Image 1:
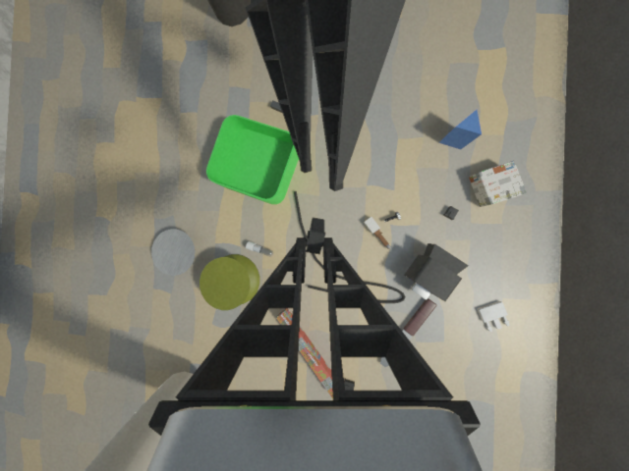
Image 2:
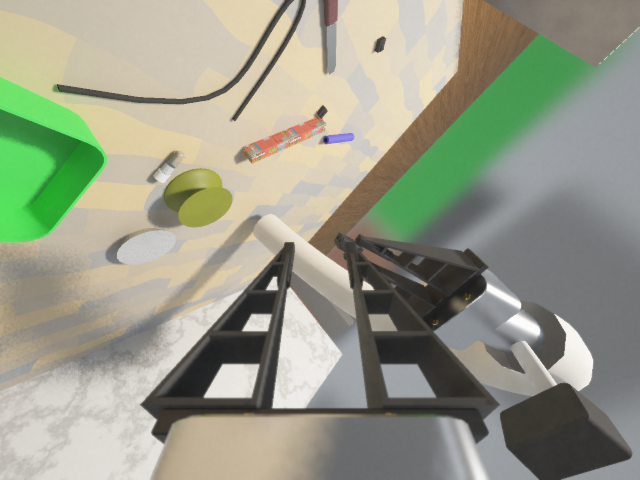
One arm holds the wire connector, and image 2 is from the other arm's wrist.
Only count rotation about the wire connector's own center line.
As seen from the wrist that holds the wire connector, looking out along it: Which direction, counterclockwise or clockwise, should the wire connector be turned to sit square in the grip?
Counterclockwise
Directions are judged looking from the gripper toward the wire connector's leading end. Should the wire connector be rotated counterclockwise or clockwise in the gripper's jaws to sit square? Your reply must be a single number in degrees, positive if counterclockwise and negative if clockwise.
11
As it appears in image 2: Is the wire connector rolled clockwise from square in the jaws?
No
